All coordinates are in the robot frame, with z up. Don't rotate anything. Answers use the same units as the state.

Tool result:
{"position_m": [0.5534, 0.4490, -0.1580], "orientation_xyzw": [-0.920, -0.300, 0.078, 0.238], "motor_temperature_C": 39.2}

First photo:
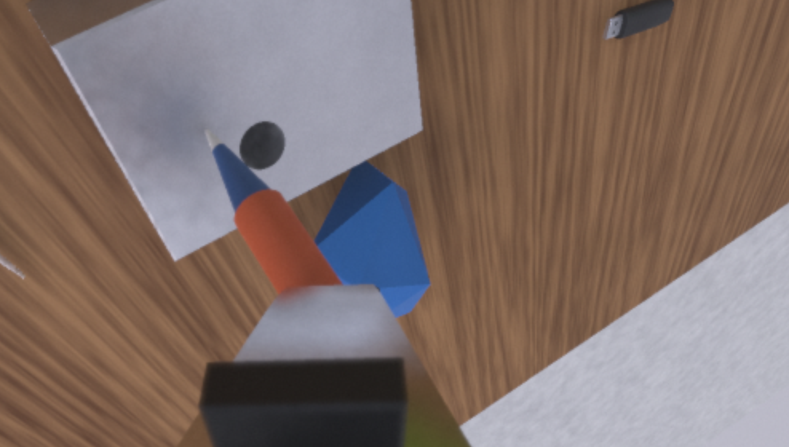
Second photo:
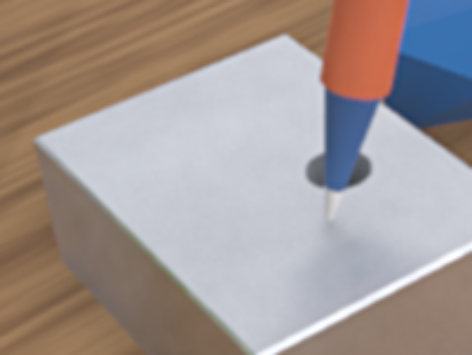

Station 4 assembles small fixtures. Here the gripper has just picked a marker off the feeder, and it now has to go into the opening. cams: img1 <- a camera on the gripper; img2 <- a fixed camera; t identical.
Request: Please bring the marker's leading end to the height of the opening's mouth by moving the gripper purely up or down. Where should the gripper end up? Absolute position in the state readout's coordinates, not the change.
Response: [0.5534, 0.4490, -0.1583]
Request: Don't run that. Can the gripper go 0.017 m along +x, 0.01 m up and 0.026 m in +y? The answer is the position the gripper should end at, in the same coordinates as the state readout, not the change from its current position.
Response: [0.5704, 0.4750, -0.1480]
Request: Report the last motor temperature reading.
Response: 39.2 C
